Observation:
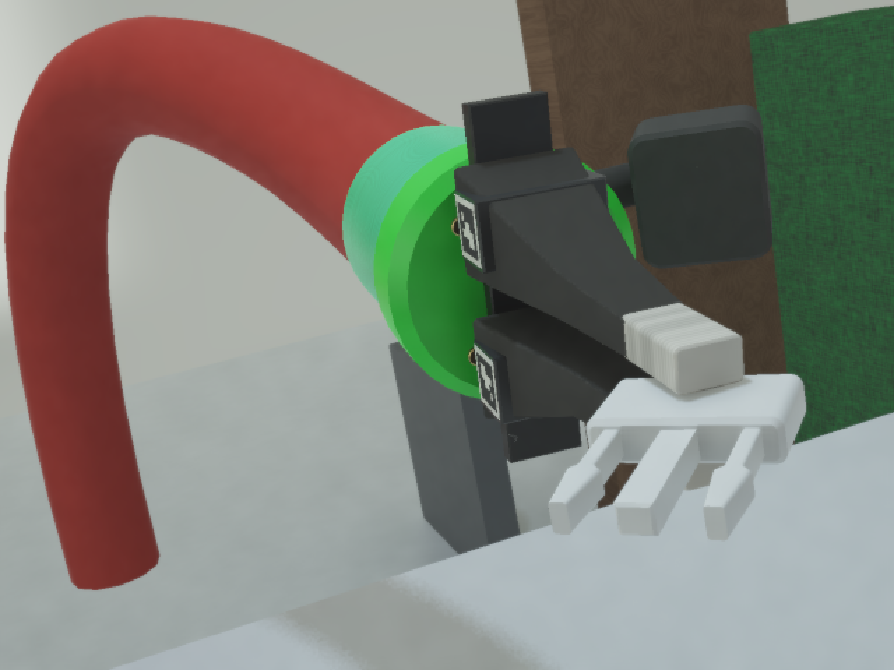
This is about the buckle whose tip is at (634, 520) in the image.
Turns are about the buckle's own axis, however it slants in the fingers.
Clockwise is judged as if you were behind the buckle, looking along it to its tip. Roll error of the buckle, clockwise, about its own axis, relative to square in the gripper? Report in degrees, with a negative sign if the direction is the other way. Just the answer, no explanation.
5
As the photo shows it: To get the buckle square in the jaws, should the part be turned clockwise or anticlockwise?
clockwise
